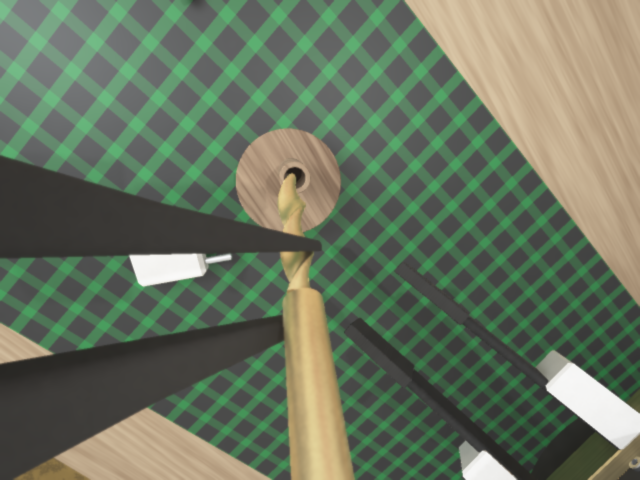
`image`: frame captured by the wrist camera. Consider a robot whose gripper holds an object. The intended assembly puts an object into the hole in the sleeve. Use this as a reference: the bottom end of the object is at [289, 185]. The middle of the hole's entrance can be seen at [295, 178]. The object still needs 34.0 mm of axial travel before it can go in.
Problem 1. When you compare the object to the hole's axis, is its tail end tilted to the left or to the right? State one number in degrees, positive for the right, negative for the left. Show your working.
Leading end at [289, 185]
50 mm back along its center line: [299, 271]
If it were straight, that would be at [297, 209]
The difference has a component of 1.7 px to the right
At about 3.73 px/mm, that's 1.7 / 3.73 = 0.5 mm
Its tail end leans asin(0.5 / 50) = 1° that way, so its leading end points to the left
So: +1
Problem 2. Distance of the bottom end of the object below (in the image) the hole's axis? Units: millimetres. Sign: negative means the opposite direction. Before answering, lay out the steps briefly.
Leading end at [289, 185], hole at [295, 178]
Gap along the axis ≈ 34.0 mm
Pushed straight in, it lands at [287, 176]
Its miss has a component of 1.7 px toward the top of the picture
Scale that way ≈ 2.04 px/mm
Offset = 1.7 / 2.04 = 0.8 mm
So: -0.8
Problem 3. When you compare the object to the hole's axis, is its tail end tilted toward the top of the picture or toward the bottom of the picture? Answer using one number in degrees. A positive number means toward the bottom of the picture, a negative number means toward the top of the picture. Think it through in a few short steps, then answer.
Leading end at [289, 185]
50 mm back along its center line: [299, 271]
If it were straight, that would be at [297, 209]
The difference has a component of 66.5 px toward the bottom of the picture
At about 3.57 px/mm, that's 66.5 / 3.57 = 18.6 mm
Its tail end leans asin(18.6 / 50) = 22° that way, so its leading end points toward the top of the picture
So: +22
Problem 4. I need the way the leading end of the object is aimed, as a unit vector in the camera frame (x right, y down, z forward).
[-0.13, -0.62, 0.78]
